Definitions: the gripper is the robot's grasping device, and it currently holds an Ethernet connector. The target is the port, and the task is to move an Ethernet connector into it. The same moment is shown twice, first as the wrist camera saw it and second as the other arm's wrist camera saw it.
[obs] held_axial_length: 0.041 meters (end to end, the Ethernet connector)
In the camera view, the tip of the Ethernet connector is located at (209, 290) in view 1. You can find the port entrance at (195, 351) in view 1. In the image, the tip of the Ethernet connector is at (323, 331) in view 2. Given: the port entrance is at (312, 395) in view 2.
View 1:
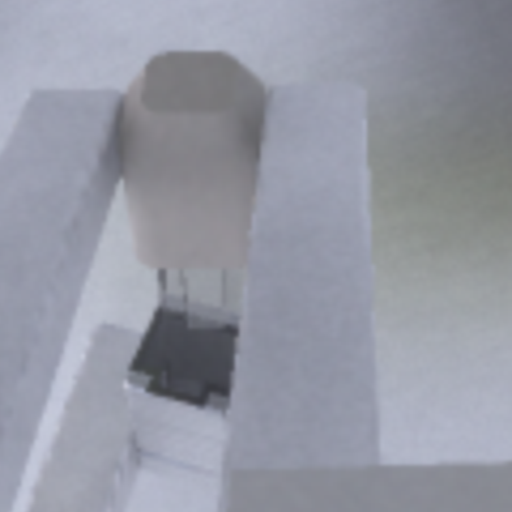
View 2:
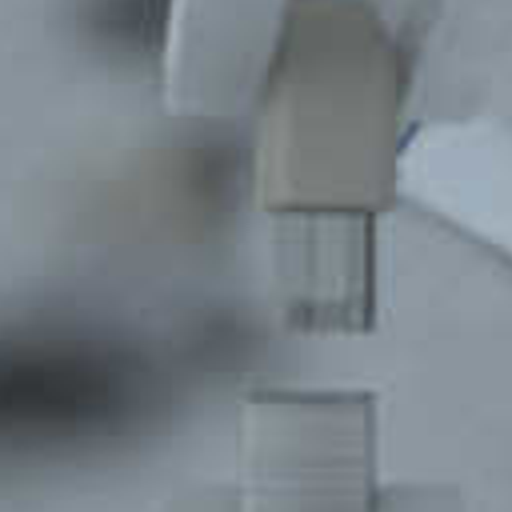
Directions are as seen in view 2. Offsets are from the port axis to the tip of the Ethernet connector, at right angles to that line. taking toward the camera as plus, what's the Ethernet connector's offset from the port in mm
-4 mm
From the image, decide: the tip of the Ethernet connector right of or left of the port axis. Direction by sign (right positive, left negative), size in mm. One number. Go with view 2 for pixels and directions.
+1
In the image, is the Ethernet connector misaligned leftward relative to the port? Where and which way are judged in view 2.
No
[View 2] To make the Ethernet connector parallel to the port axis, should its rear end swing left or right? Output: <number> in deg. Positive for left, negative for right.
+0.7
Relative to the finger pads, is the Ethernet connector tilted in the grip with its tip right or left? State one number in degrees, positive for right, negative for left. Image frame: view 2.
-1.3
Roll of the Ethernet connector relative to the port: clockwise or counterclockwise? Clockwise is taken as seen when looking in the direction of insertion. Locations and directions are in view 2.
Counterclockwise
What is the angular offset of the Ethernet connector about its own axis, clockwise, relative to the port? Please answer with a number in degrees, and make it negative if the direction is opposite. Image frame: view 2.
-17.8
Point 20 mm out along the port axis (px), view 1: (183, 263)
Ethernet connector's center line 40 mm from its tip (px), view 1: (191, 88)
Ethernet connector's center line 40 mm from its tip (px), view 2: (328, 14)
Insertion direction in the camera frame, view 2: [0.00, 1.00, -0.05]
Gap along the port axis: 8 mm
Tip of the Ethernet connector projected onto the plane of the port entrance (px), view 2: (322, 392)
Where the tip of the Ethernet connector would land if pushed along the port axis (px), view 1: (213, 323)
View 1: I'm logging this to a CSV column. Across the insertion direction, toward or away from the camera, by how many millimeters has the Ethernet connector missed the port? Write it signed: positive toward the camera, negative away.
-4
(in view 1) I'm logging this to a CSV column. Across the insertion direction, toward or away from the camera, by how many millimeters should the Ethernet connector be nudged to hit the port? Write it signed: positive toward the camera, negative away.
4
